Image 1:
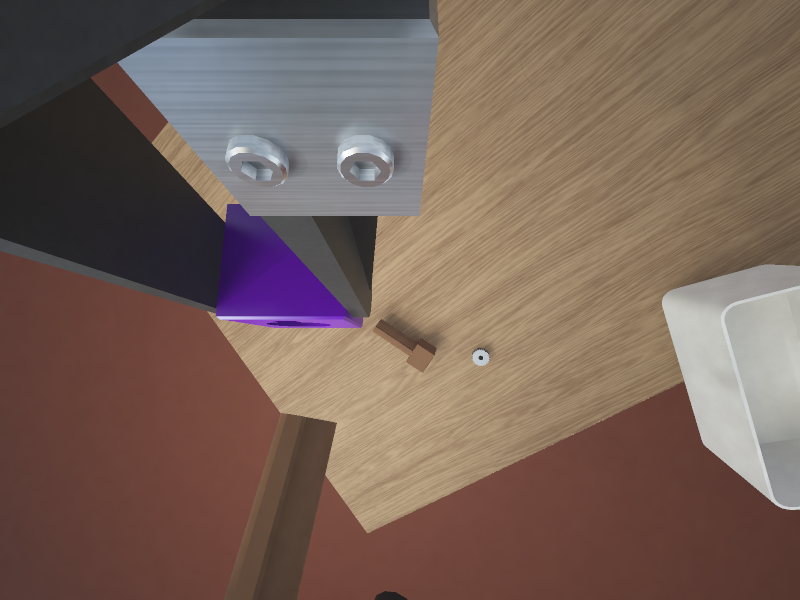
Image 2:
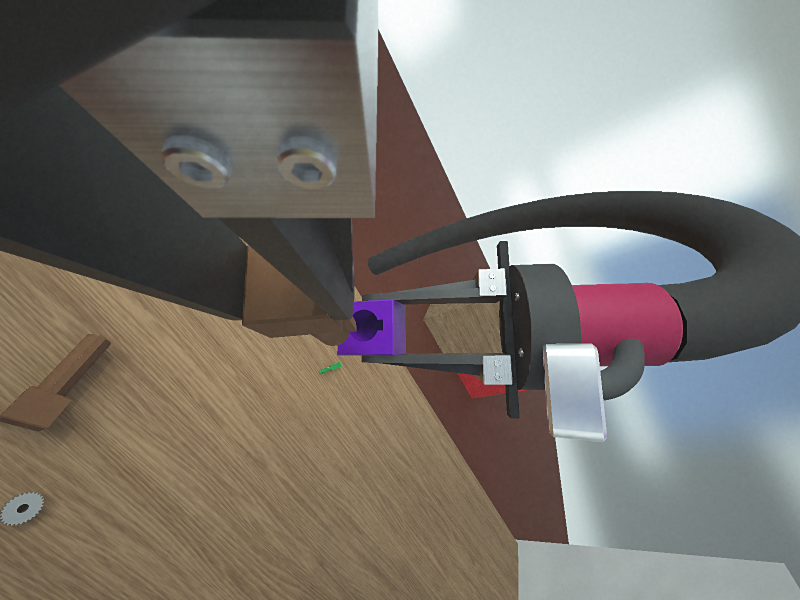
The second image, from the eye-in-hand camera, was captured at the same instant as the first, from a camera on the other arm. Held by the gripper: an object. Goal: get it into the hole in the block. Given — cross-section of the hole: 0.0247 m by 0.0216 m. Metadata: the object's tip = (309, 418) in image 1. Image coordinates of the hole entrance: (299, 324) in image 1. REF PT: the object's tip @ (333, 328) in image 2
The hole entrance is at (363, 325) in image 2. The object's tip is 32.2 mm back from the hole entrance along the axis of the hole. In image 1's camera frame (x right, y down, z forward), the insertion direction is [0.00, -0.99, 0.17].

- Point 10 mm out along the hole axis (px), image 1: (298, 353)
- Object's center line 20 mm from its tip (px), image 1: (291, 484)
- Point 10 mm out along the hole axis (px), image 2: (357, 324)
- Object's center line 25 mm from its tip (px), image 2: (324, 318)
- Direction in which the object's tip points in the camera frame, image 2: [-0.02, 0.30, 0.95]
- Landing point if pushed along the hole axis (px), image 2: (355, 330)
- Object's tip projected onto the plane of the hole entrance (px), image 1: (313, 325)
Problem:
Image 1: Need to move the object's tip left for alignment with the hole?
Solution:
Yes
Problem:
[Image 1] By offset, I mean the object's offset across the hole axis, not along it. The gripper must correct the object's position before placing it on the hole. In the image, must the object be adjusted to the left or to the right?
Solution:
To the left
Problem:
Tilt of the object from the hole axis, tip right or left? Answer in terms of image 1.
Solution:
Right
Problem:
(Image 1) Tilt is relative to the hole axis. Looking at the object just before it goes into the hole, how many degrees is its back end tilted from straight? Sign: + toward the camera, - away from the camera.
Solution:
+13°
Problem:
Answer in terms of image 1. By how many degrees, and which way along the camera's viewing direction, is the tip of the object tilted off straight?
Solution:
13° away from the camera
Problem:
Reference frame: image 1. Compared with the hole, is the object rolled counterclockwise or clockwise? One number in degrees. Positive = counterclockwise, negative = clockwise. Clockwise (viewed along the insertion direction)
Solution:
6
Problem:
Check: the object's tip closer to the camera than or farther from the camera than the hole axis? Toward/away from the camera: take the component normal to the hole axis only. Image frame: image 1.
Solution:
Farther
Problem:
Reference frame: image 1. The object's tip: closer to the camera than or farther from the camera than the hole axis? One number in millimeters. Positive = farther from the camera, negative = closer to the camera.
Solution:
4.1
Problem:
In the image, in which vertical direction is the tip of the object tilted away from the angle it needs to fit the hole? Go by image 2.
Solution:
Down
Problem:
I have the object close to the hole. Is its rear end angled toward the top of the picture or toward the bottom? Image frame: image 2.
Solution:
Top
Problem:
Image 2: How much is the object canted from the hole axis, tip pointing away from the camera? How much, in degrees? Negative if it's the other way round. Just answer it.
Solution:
15
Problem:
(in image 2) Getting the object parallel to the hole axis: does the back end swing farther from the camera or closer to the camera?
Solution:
Farther
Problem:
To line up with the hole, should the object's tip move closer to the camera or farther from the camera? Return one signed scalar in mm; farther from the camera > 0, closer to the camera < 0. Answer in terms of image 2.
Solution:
-4.9
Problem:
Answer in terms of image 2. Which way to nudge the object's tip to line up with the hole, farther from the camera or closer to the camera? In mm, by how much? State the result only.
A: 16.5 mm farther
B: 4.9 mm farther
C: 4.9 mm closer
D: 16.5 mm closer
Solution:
C
